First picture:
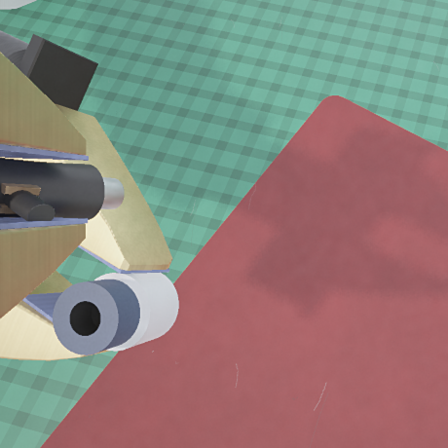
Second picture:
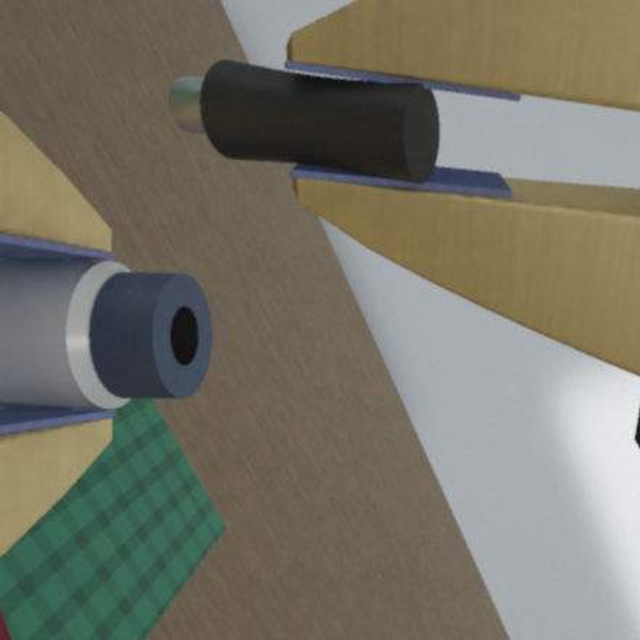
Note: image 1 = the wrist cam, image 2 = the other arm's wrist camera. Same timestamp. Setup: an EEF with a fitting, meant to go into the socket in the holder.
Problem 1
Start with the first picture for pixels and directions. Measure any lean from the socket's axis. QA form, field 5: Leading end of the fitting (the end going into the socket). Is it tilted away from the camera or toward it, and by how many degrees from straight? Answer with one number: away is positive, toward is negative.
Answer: -15°

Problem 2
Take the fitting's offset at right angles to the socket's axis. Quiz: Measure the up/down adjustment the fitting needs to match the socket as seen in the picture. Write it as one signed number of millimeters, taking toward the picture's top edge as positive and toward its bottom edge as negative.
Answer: -32 mm

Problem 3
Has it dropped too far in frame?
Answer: No

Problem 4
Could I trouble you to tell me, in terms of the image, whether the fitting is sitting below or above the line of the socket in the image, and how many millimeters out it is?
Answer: Above, 32 mm

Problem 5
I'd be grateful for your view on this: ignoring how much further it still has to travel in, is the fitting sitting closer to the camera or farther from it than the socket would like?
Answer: closer
